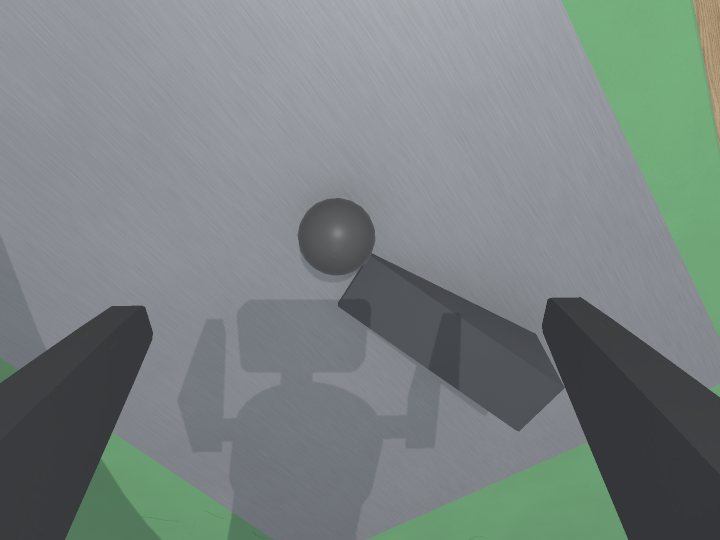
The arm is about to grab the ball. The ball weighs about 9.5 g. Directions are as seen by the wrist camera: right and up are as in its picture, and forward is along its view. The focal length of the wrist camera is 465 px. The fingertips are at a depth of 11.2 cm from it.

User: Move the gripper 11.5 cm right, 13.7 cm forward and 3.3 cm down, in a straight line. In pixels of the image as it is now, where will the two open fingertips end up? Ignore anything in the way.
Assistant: (479, 354) and (657, 350)

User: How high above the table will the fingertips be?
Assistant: -0.7 cm

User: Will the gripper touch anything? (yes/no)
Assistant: yes
